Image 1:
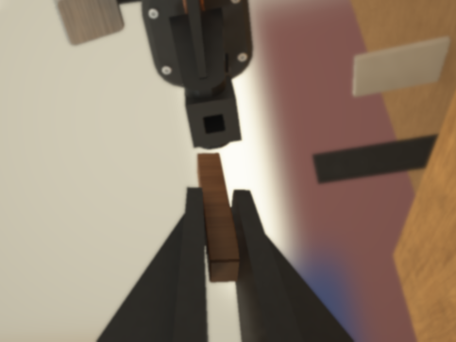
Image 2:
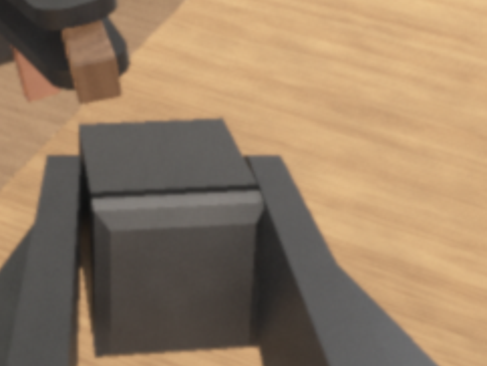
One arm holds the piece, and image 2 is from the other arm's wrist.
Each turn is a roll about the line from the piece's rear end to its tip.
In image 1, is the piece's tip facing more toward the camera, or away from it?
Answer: away
